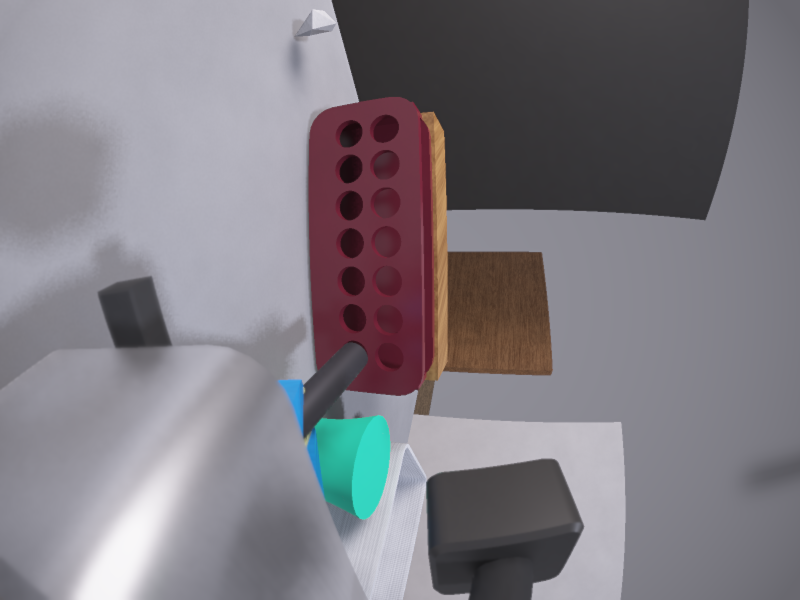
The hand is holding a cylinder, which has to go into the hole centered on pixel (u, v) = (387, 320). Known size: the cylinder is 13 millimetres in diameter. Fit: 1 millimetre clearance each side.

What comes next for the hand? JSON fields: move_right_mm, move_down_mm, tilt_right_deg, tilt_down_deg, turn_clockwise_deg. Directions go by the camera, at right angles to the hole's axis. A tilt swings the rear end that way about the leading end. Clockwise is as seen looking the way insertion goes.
{"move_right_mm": 7.7, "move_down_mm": -11.6, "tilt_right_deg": 4, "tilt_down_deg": -13, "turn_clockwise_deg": 0}
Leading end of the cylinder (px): [354, 355]
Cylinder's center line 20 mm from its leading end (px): [332, 379]
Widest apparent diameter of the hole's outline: 31 px
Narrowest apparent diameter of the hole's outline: 29 px
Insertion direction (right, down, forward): [0.27, -0.15, 0.95]
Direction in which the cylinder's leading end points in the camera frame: [0.33, -0.36, 0.88]
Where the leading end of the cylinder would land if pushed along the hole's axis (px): [373, 342]
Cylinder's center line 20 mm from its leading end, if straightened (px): [333, 370]
